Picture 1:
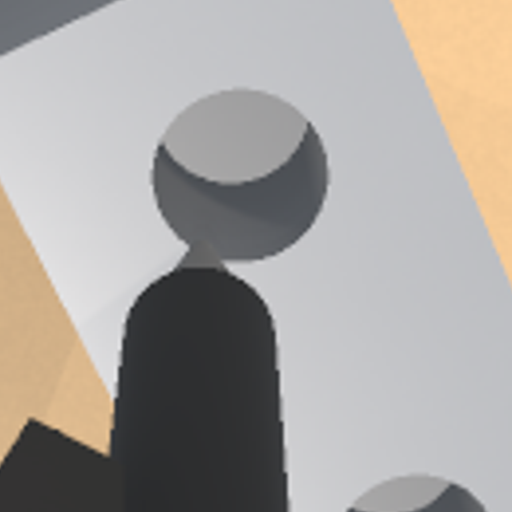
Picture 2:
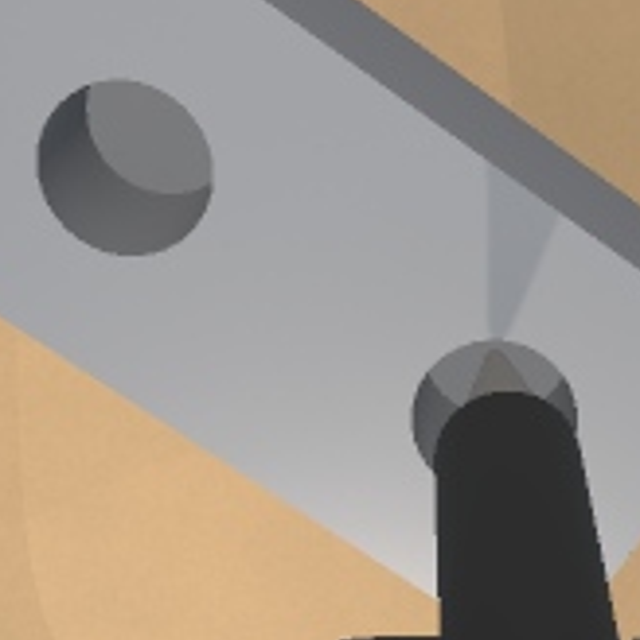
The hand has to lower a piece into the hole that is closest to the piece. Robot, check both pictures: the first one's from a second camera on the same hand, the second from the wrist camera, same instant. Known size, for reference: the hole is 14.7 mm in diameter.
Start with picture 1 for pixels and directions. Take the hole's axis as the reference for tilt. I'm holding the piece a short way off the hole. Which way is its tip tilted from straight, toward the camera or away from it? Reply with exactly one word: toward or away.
away
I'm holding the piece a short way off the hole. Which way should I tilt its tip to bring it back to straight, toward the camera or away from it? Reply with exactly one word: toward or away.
toward
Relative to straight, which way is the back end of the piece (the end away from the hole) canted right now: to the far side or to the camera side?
Camera side
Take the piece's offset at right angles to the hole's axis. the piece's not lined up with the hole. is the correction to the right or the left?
to the right
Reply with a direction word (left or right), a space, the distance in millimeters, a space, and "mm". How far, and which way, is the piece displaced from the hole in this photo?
left 3.8 mm
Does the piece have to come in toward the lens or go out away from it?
in
